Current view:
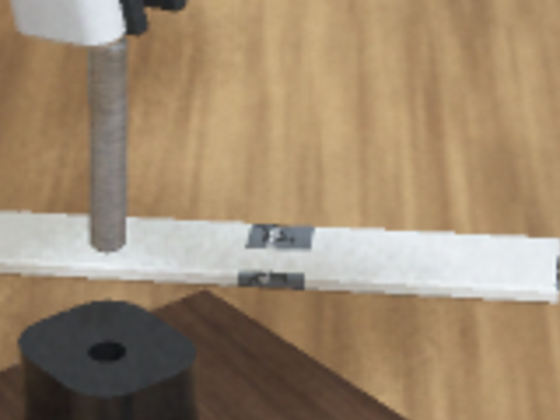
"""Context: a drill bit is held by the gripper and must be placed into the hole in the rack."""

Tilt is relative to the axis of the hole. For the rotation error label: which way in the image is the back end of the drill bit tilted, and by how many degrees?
Right, 3°
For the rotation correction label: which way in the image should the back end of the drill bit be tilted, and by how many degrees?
Left, 3°
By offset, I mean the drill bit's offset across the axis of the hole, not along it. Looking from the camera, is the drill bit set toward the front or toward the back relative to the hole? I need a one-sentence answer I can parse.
It is set toward the front.
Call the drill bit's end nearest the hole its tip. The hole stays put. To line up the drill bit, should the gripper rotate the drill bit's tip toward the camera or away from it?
Rotate the tip 3° toward the camera.
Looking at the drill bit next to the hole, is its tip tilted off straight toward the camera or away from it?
Its tip is tilted off away from the camera.
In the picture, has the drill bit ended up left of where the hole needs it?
No
